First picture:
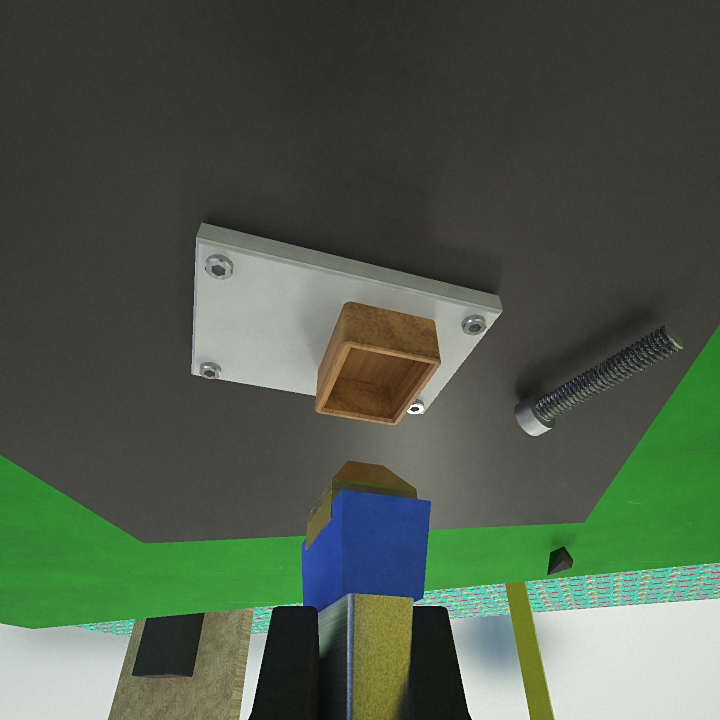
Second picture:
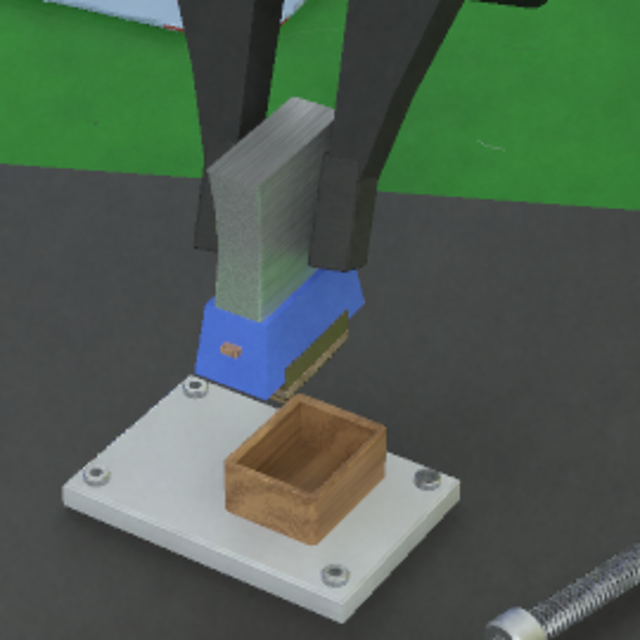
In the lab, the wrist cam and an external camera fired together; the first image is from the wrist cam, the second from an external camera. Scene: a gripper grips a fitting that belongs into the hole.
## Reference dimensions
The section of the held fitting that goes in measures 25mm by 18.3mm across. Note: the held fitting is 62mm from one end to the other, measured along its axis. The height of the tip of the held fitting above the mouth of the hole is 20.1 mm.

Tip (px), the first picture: [358, 472]
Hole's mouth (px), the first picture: [373, 389]
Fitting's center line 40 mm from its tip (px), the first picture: [355, 677]
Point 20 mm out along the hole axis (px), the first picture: [375, 461]
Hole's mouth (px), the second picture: [306, 443]
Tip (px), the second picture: [282, 383]
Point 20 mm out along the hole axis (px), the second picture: [306, 370]
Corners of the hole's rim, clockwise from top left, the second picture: [235, 459], [300, 398], [376, 428], [312, 490]
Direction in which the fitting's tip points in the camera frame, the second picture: [0.01, 0.80, 0.60]
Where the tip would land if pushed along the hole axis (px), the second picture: [282, 456]
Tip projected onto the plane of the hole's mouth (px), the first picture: [358, 402]
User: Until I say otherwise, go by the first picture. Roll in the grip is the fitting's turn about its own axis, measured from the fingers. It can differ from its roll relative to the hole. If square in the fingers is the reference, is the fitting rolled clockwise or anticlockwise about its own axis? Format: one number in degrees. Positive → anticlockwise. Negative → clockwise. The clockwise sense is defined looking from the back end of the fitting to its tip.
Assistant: -17
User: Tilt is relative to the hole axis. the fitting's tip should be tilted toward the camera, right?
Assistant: no
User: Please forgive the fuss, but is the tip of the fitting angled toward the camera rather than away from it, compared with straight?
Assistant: Yes
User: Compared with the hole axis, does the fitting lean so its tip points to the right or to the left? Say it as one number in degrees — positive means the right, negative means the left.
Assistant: 1
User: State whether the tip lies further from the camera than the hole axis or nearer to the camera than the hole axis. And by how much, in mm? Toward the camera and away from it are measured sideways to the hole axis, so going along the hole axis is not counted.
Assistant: Further, 6 mm
